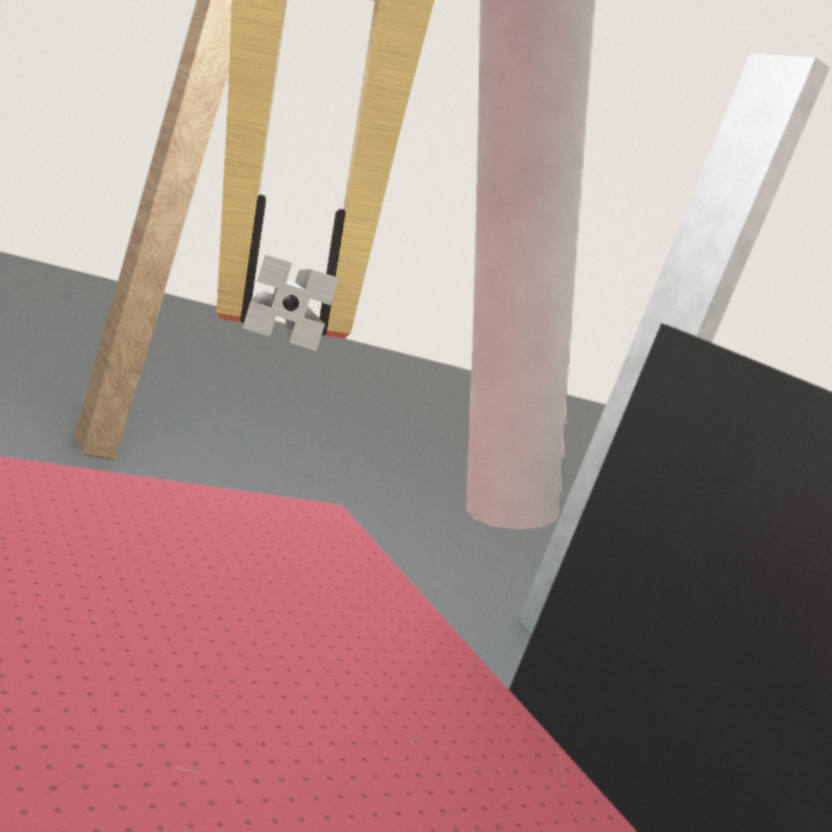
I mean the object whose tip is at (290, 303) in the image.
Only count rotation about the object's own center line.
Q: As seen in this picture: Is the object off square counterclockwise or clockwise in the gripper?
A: clockwise
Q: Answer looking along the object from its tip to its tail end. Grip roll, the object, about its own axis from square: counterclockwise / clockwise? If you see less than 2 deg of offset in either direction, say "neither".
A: clockwise
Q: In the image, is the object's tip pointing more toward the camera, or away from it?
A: toward
